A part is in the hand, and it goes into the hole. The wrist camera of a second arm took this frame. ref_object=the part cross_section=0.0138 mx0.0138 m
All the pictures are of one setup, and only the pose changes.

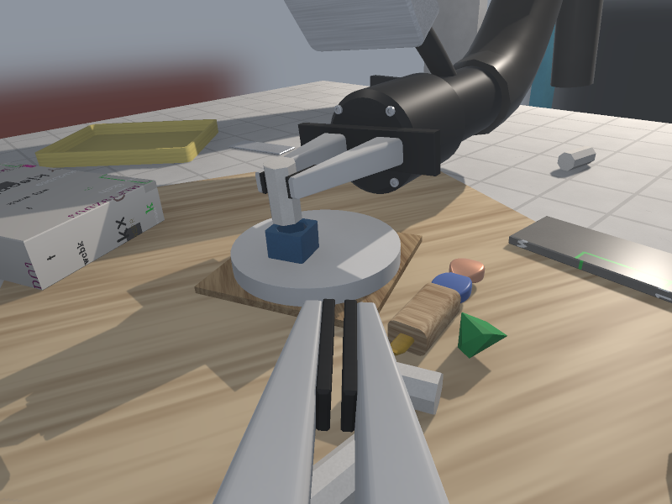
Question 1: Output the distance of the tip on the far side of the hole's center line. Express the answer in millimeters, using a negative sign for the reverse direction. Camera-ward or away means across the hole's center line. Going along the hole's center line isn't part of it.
-8.3
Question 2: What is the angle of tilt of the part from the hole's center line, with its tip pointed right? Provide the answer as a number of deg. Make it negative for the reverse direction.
2
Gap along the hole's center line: 7.9 mm

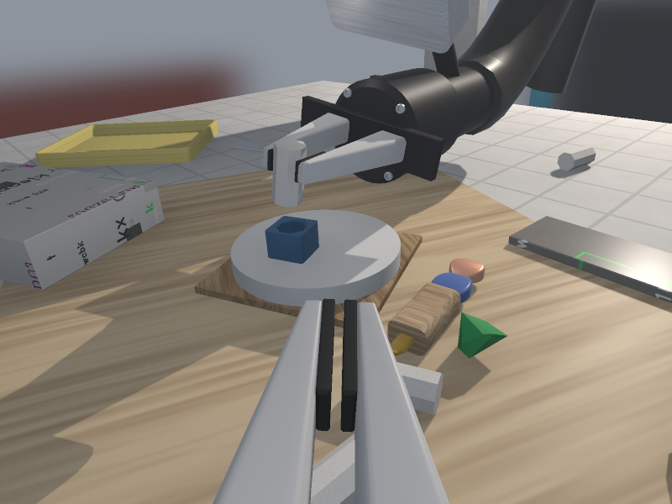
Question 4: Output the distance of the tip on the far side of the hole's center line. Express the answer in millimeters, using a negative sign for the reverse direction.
-2.0
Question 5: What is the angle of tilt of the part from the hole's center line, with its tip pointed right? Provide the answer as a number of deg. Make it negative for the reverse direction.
-8
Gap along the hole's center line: 14.6 mm

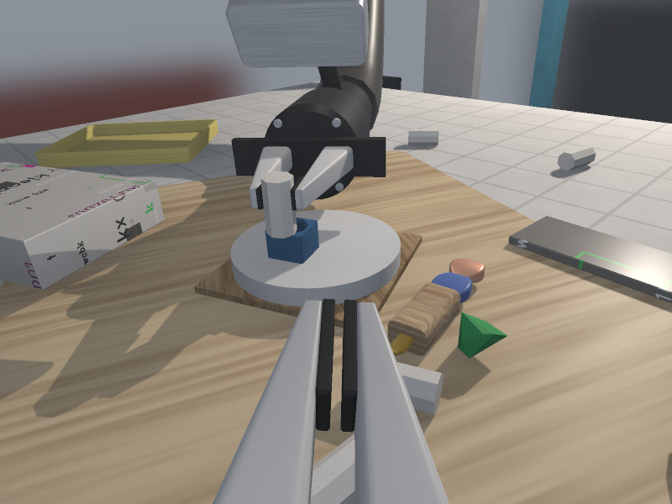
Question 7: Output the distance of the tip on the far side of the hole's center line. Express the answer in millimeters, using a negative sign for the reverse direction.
-6.8
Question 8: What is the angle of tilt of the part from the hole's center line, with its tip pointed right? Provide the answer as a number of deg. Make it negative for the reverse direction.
-1
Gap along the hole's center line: 0.8 mm

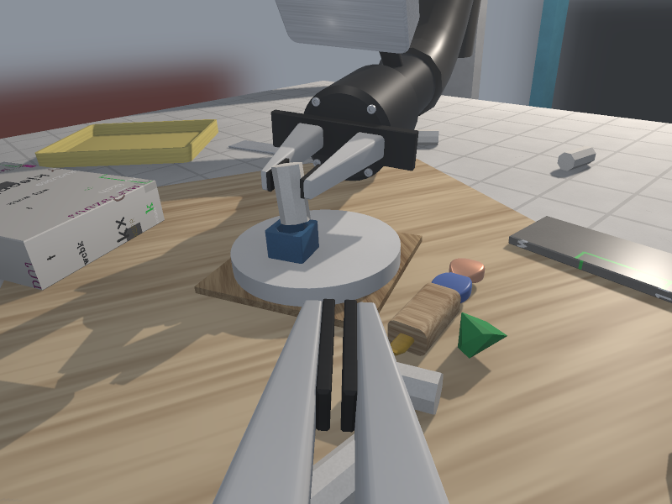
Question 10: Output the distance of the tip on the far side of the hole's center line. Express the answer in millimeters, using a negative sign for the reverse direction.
-0.9
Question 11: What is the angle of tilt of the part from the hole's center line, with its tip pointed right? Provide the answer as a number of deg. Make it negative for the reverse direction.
4
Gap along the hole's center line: 2.8 mm

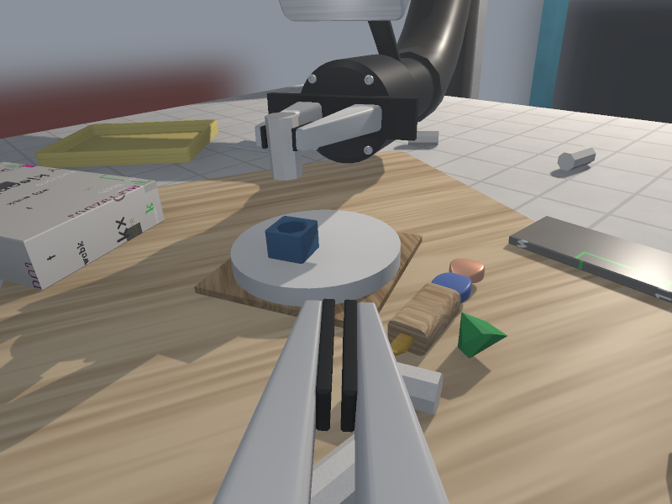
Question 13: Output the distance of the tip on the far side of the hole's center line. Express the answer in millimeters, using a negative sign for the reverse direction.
0.1
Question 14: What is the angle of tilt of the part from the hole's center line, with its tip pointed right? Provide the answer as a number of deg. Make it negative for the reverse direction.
0
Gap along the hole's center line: 26.3 mm

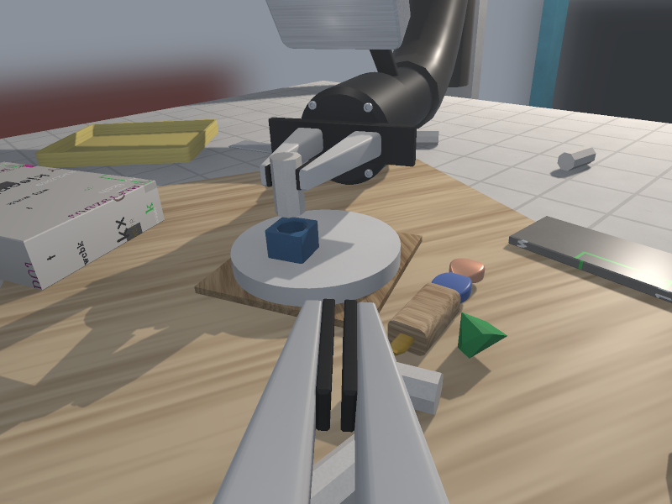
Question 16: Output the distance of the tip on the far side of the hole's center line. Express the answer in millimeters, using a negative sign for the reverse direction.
-0.2
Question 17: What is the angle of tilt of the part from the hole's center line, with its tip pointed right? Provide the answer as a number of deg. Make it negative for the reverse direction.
0
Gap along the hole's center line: 7.7 mm

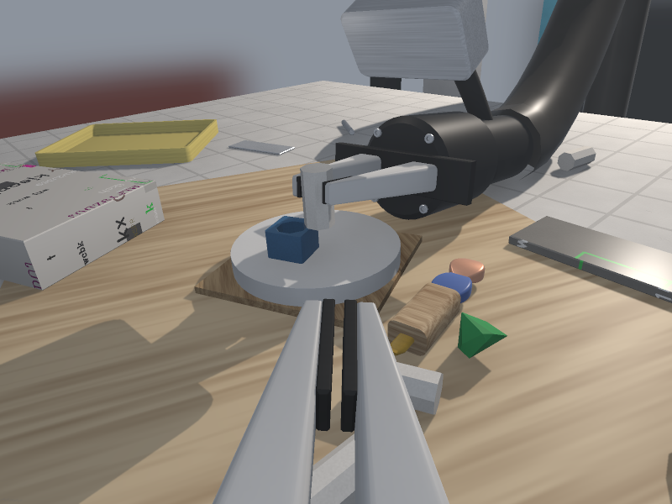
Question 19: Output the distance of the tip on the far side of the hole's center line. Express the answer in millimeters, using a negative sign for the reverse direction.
-8.2
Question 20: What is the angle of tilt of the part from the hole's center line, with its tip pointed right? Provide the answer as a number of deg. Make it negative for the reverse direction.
0
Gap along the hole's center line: 3.8 mm

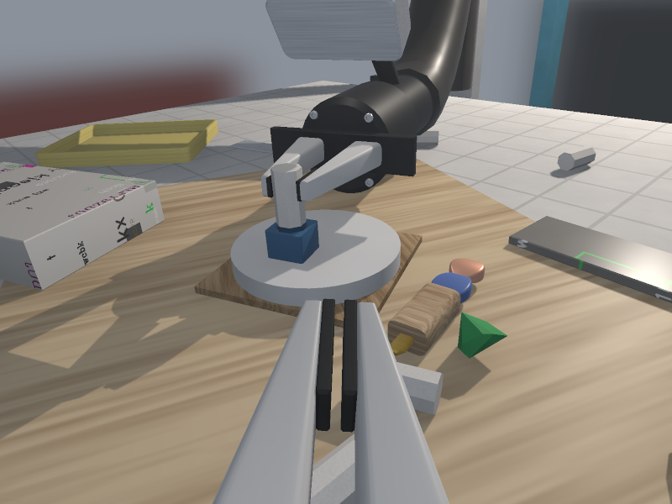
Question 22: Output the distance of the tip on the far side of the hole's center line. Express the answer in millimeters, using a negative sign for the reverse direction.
0.0
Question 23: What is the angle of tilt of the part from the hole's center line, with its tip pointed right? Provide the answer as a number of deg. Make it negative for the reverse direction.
0
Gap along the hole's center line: 2.2 mm
